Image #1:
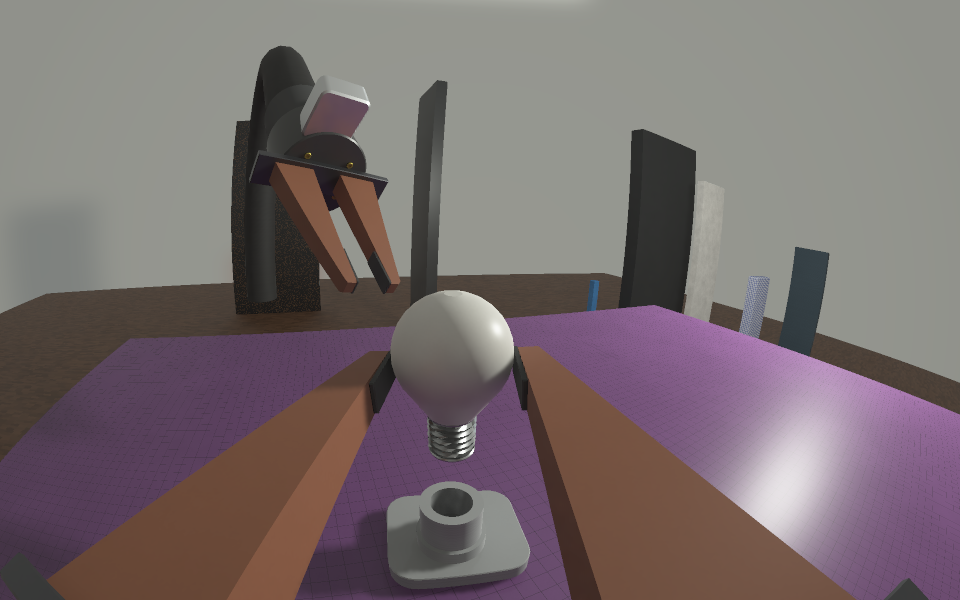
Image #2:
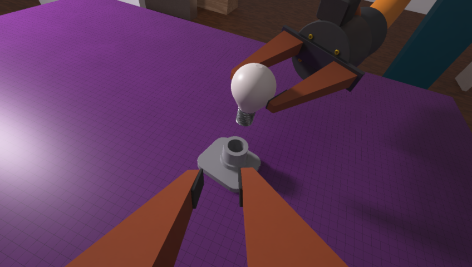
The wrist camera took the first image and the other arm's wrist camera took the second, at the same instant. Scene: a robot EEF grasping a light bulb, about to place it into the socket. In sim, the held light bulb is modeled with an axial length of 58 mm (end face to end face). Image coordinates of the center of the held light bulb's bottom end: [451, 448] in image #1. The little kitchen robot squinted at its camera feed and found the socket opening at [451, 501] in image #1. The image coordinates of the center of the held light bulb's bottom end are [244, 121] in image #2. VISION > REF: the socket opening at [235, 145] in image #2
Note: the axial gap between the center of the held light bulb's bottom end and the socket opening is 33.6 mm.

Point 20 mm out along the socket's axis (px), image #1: [452, 466]
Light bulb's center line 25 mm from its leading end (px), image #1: [451, 390]
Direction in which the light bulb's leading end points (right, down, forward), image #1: [-0.04, 0.96, 0.29]
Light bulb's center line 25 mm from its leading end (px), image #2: [249, 100]
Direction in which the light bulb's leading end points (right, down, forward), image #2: [-0.18, 0.69, 0.70]
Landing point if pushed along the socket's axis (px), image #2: [239, 143]
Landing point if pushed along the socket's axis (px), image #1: [450, 511]

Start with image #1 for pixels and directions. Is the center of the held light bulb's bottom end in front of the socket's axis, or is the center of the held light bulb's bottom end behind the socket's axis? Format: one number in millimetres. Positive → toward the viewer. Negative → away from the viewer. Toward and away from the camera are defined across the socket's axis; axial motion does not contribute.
5.8

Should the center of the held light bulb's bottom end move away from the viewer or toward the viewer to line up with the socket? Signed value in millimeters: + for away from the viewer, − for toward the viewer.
5.8

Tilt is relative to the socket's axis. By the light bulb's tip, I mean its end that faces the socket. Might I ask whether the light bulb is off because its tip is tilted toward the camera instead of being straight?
No

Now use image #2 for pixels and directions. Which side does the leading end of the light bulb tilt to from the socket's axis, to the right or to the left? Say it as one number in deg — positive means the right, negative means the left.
-3

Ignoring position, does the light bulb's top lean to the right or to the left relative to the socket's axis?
Right

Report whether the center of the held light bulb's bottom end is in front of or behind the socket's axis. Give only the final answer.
Behind

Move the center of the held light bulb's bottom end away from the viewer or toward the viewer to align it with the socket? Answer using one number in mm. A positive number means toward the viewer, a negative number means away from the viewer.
4.6
